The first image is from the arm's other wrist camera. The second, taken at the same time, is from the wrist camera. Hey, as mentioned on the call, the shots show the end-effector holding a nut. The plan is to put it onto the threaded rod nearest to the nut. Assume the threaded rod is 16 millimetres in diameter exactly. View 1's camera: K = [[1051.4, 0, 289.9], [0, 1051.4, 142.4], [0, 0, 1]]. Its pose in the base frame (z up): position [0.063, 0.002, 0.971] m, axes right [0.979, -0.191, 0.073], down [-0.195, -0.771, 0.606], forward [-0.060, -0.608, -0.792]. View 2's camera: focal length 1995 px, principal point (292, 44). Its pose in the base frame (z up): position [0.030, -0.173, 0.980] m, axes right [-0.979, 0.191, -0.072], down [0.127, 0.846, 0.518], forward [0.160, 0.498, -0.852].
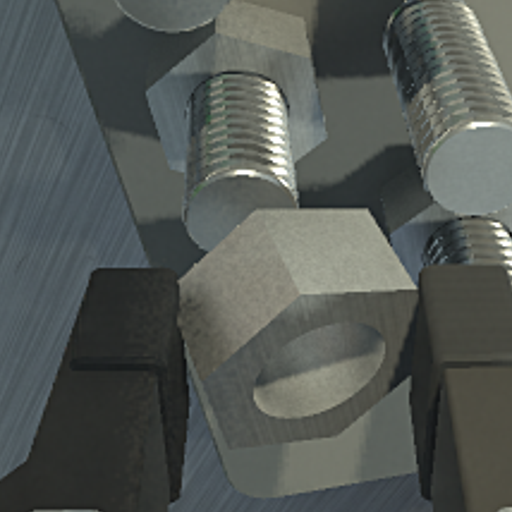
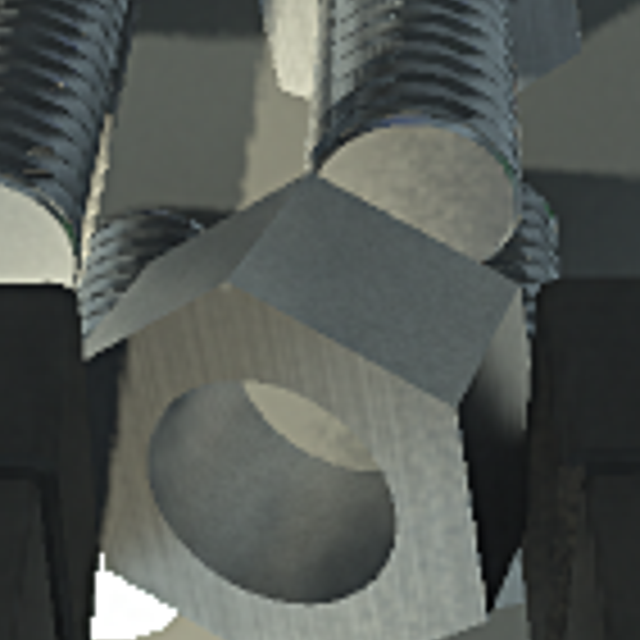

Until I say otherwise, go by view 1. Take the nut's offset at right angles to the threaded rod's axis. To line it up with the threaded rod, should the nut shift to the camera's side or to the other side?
the other side
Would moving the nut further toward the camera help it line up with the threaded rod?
No
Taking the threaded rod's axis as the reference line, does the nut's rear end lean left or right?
right
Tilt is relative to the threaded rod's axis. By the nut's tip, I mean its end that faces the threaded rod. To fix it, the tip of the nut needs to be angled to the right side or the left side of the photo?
It needs to be angled to the right side.
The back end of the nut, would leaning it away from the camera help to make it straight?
No
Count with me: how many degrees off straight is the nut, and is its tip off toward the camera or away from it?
9 degrees, toward the camera.
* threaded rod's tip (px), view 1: (241, 218)
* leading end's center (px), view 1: (277, 285)
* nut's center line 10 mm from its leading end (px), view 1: (308, 347)
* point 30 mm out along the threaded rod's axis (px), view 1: (246, 383)
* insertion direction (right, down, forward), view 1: [-0.06, -0.55, 0.83]
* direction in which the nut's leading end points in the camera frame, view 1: [-0.37, -0.62, 0.69]
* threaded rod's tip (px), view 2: (412, 205)
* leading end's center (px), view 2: (346, 368)
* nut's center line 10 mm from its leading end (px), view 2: (290, 459)
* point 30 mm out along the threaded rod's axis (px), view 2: (408, 533)
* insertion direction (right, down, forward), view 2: [0.06, -0.58, 0.81]
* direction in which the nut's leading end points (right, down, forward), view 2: [0.36, -0.42, 0.83]
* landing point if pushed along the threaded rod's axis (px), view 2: (354, 217)
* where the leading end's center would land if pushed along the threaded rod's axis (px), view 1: (272, 210)
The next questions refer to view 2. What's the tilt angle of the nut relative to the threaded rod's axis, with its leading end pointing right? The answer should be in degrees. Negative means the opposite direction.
18
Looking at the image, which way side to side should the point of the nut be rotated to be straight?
Left
